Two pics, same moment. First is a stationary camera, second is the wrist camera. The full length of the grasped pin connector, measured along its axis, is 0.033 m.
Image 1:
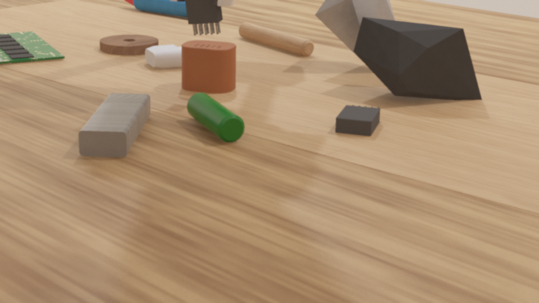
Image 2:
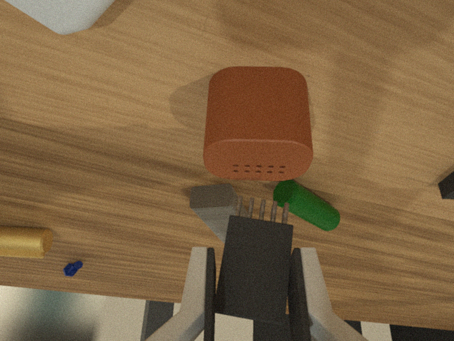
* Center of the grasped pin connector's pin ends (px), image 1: (207, 34)
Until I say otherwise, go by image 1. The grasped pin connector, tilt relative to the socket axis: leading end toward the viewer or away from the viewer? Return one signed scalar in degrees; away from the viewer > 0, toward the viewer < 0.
-1
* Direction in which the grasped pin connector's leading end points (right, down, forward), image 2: [0.17, -0.89, 0.43]
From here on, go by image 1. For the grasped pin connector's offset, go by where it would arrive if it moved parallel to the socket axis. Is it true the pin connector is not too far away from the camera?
Yes
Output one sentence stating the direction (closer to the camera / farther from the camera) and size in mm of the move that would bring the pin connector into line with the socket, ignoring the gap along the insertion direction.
Move it 6 mm farther from the camera.
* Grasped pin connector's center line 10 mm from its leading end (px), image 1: (205, 17)
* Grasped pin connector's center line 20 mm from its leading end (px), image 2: (254, 267)
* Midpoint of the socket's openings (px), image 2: (258, 169)
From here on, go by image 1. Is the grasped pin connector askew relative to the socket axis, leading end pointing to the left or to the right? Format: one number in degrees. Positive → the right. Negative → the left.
+8
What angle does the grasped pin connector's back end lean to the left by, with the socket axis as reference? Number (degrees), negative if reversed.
+8
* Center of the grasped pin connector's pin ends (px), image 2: (263, 201)
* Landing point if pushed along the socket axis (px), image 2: (263, 177)
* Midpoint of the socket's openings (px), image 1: (207, 46)
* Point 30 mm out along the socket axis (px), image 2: (258, 270)
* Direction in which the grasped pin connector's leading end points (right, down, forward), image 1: [0.11, 0.94, 0.31]
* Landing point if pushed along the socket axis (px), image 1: (207, 48)
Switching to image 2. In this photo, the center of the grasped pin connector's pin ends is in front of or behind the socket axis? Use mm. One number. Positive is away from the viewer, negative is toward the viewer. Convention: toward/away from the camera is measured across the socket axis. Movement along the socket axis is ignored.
+6
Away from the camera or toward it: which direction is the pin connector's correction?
Toward the camera.
